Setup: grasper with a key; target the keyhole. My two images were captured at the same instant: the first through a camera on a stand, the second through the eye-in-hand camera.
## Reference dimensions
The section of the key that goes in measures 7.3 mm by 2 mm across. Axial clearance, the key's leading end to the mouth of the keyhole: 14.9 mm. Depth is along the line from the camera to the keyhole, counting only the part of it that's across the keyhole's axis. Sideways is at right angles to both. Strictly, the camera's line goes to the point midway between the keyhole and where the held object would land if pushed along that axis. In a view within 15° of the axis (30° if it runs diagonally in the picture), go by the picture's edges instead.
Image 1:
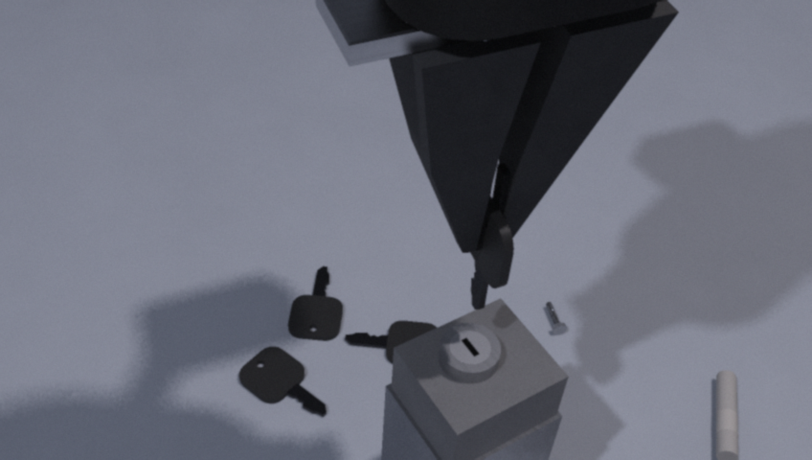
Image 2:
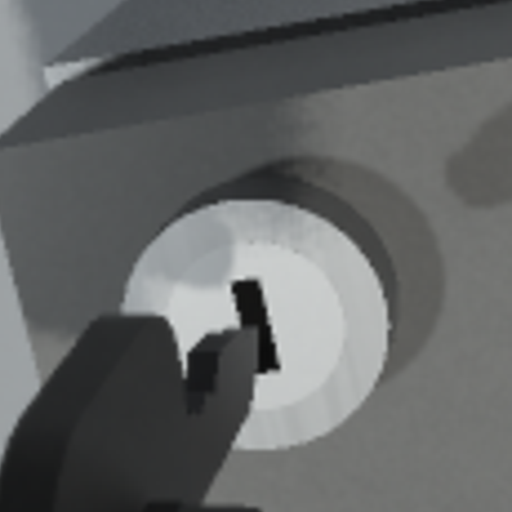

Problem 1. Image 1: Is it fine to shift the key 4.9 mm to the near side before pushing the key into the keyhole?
No. Swing the key's back end 3 degrees to the far side, pivoting on its tip. Roll it 10 degrees counterclockwise, as seen from its back end. Then make that move, and push it straight in.
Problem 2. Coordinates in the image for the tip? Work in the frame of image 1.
(475, 305)
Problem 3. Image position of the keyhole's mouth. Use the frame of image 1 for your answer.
(470, 347)
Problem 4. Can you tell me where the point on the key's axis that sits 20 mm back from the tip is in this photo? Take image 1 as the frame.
(482, 265)
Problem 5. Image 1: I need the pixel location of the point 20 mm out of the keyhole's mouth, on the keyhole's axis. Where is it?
(477, 307)
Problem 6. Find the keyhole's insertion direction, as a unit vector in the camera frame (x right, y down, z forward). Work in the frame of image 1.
[-0.05, 0.70, 0.72]
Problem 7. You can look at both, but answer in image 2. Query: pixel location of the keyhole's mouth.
(255, 326)
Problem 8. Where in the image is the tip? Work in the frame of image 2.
(243, 341)
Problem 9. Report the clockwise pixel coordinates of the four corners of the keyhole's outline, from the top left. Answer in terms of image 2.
(229, 281), (259, 276), (281, 370), (252, 375)
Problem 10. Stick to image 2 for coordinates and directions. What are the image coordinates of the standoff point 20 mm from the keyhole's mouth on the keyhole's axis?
(197, 433)
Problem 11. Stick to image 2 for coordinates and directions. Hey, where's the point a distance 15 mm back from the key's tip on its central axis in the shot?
(187, 438)
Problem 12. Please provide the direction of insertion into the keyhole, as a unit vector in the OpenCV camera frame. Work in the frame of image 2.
[-0.03, -0.21, 0.98]
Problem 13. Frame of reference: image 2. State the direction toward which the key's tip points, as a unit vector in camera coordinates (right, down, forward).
[0.00, -0.25, 0.97]
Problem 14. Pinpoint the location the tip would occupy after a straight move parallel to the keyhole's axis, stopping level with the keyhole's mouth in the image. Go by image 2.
(283, 269)
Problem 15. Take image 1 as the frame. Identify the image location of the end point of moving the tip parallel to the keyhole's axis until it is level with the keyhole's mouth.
(470, 334)
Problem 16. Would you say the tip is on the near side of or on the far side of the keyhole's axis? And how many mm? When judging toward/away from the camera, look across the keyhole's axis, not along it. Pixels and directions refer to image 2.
5.0 mm to the near side
